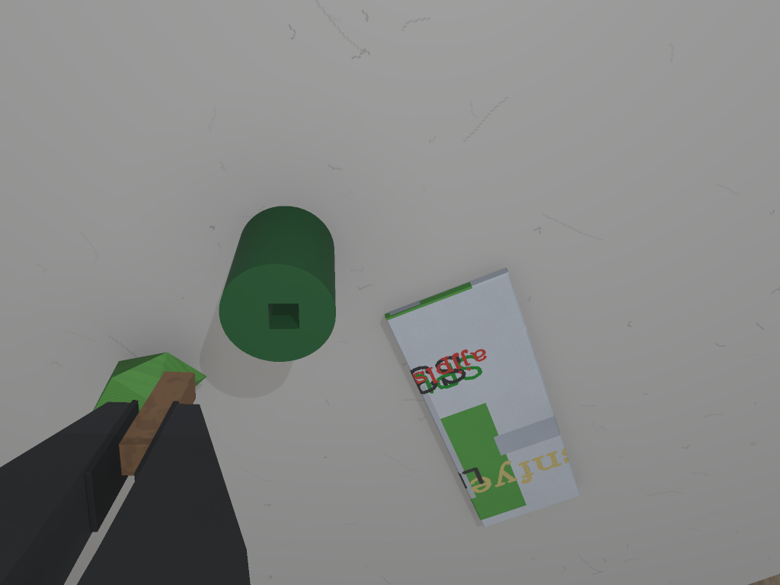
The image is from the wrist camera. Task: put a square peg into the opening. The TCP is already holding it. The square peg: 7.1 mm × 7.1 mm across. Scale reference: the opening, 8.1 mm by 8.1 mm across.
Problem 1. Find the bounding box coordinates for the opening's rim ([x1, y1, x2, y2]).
[268, 303, 299, 329]
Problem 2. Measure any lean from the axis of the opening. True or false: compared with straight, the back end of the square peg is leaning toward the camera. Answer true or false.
true
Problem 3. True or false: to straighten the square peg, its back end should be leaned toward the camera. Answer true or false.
false
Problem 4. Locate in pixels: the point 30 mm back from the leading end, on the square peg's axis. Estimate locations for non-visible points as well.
[140, 458]
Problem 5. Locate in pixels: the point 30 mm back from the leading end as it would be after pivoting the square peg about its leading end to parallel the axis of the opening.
[147, 479]
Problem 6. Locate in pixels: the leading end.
[180, 384]
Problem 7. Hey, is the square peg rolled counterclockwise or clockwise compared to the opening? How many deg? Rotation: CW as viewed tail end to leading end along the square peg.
Clockwise, 2°
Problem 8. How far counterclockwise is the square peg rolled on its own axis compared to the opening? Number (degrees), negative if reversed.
-2
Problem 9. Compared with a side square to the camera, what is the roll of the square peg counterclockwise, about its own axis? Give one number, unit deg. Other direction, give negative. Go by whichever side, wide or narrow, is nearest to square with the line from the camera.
+27
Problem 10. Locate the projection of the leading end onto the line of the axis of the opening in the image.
[278, 358]
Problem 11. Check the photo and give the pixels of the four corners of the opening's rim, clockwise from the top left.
[268, 303], [298, 303], [299, 328], [269, 329]
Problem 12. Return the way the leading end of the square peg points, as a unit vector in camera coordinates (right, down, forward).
[-0.07, -0.34, 0.94]
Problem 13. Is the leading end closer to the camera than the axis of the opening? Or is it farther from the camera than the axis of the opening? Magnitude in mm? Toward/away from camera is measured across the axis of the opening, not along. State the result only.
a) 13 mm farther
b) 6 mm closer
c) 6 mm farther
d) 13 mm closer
a
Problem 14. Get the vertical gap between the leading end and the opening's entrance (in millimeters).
19 mm
